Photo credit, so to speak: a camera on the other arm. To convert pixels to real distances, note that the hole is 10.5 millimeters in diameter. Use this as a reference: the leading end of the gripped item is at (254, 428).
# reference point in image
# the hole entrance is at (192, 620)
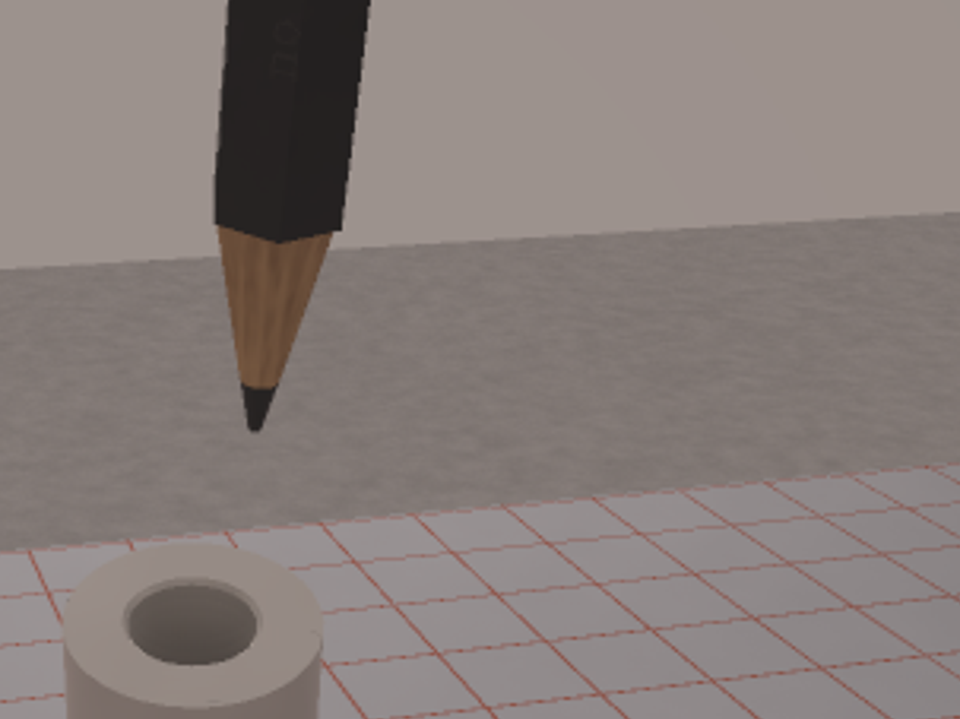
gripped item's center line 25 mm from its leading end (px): (286, 107)
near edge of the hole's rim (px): (190, 662)
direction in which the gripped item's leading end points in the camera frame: [-0.03, 0.80, 0.60]
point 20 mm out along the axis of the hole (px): (194, 410)
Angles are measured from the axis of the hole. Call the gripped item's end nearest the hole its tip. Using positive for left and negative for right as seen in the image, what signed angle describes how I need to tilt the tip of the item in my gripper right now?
-3°
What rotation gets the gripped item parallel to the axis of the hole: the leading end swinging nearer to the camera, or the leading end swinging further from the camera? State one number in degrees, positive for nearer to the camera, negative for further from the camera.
0
